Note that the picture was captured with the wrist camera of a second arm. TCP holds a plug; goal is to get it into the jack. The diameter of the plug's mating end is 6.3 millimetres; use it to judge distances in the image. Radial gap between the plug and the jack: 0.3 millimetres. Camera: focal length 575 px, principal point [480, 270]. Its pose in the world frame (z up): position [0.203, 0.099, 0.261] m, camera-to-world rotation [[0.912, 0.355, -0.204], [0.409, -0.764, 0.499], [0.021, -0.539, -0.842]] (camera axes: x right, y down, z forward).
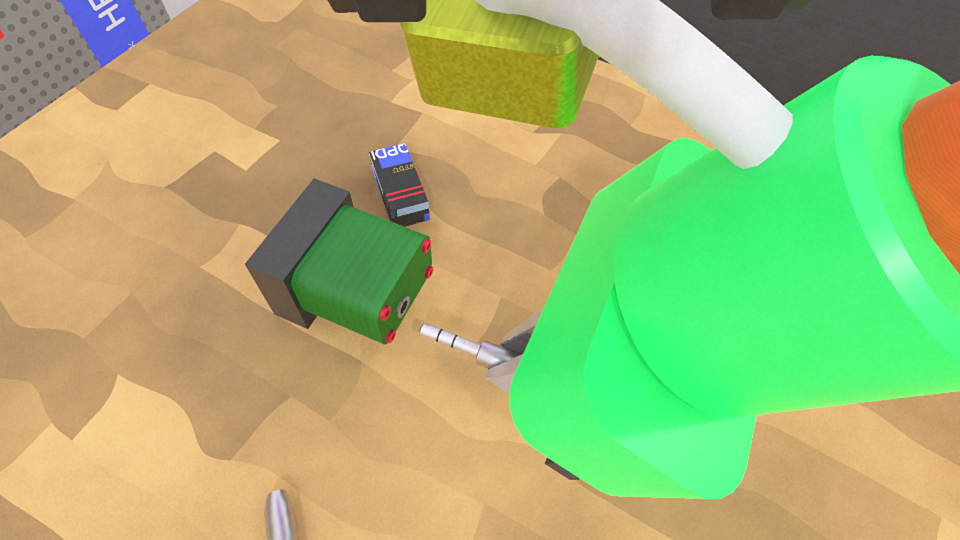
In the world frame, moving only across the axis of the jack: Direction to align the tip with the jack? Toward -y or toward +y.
+y
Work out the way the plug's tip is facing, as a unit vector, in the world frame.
[-1.00, -0.03, 0.01]
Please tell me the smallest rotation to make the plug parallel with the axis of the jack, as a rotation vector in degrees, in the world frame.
[0, -1, -2]
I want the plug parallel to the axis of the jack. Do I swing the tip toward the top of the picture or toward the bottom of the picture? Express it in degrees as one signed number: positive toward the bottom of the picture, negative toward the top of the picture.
-1.3
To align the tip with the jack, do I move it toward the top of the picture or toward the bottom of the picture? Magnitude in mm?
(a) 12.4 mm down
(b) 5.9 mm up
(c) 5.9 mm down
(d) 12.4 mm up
b
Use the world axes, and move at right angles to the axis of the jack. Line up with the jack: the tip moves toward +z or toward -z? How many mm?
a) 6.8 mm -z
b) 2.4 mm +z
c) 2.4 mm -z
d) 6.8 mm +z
b
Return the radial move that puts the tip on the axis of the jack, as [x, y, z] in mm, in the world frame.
[0.0, 5.4, 2.4]
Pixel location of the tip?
[421, 328]
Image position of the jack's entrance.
[403, 307]
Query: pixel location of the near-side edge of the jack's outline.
[401, 306]
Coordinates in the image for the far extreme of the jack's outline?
[405, 307]
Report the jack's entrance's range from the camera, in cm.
27.4 cm
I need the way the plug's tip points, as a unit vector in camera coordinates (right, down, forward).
[-0.92, -0.34, 0.18]
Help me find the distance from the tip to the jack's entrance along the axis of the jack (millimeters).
11.8 mm
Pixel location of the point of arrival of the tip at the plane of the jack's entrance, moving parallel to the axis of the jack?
[398, 318]
